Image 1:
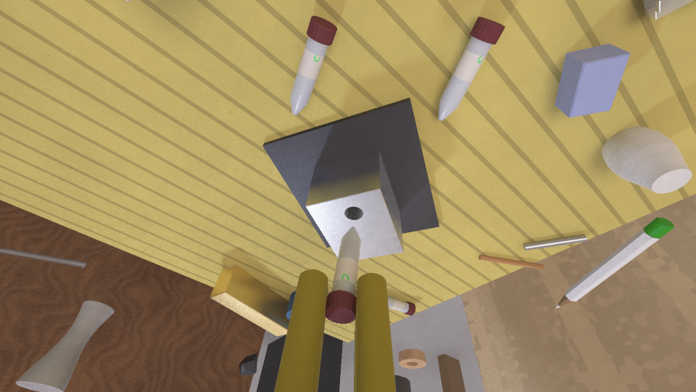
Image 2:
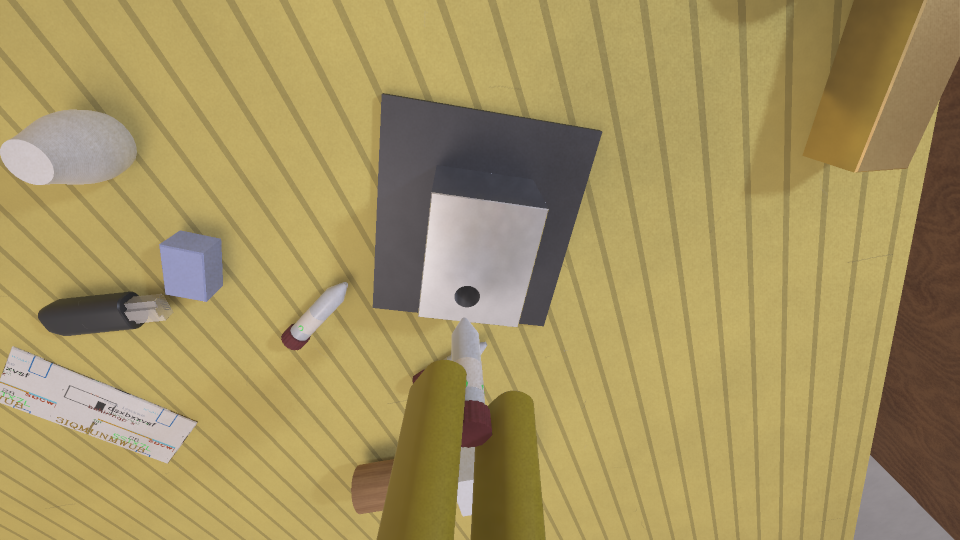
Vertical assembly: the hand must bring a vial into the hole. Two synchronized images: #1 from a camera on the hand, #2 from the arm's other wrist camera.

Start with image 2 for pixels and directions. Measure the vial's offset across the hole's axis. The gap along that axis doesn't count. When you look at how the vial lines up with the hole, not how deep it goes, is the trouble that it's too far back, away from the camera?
Yes
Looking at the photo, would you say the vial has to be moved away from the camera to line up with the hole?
No
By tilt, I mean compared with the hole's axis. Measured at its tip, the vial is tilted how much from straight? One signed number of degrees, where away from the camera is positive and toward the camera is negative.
-5.1°
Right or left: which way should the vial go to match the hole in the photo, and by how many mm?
Right, 1.3 mm
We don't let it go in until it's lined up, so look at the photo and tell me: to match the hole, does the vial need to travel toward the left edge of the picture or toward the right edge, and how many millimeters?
Toward the right edge, 1.3 mm
